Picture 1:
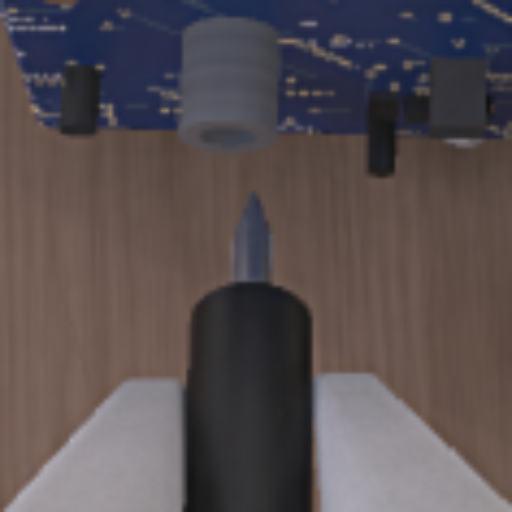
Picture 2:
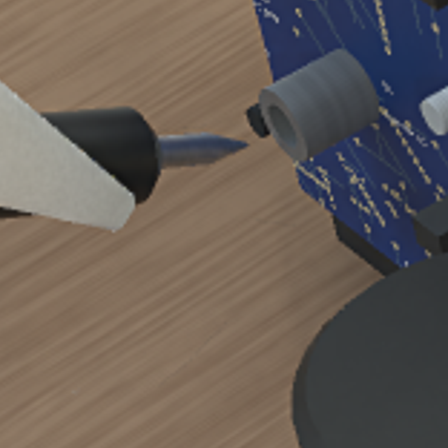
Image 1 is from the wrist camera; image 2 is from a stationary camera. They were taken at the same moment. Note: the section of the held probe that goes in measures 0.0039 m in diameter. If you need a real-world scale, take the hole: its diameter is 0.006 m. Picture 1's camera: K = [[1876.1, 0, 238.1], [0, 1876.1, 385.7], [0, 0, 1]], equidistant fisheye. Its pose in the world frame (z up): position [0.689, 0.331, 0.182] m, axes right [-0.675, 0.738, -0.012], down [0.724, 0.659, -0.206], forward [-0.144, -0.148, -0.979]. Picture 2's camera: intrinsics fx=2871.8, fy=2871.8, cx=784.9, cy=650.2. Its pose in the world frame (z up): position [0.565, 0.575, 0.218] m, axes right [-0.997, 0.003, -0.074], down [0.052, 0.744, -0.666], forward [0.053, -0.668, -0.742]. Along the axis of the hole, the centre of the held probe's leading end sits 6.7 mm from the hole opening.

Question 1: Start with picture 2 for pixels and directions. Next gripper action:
Swing the held probe's tail end 19° down in the image and 17° away from the camera, pivoting on its tip. Shift the held probe 3.8 mm away from the camera. Then guide it straight in.
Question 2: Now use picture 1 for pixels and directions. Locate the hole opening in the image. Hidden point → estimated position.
[227, 137]
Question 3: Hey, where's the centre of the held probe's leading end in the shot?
[253, 192]
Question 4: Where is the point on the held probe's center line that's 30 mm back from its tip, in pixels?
[248, 435]
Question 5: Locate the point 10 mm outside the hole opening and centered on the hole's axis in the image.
[224, 230]
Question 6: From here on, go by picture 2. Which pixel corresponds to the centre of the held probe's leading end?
[246, 144]
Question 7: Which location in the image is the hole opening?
[282, 126]
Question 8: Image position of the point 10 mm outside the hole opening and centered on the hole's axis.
[216, 162]
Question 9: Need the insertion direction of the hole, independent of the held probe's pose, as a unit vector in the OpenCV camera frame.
[0.75, -0.52, 0.40]
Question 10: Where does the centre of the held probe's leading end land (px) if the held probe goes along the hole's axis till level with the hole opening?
[291, 120]
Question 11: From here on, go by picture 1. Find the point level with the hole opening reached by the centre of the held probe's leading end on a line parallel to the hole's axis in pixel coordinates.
[255, 130]
